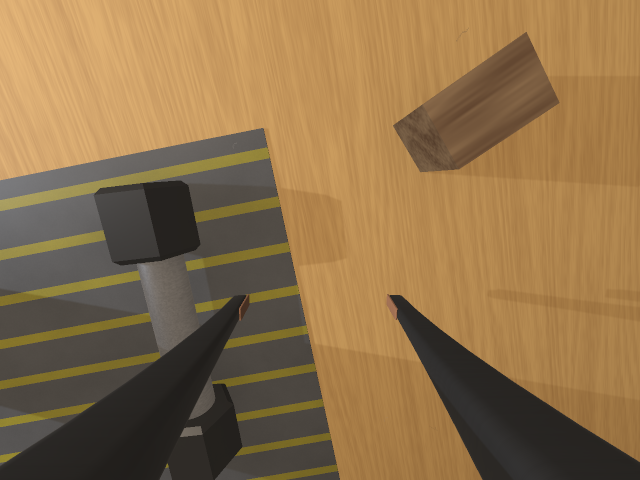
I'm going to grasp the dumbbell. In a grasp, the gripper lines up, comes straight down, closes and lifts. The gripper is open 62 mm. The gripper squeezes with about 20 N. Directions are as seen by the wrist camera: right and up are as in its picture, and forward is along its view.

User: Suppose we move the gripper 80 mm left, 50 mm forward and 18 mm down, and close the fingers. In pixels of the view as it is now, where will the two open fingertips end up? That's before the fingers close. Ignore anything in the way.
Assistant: (140, 311) and (240, 310)

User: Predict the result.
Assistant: It's held firmly, and lifts cleanly.

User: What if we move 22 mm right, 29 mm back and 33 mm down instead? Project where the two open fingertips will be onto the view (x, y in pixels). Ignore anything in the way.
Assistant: (291, 410) and (467, 409)

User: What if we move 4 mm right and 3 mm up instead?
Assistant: (259, 291) and (396, 291)

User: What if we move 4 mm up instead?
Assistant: (249, 291) and (386, 291)

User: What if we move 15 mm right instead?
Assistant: (282, 299) and (418, 299)

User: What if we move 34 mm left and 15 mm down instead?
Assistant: (174, 331) and (311, 331)

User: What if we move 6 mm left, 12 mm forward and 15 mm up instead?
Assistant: (244, 264) and (369, 264)
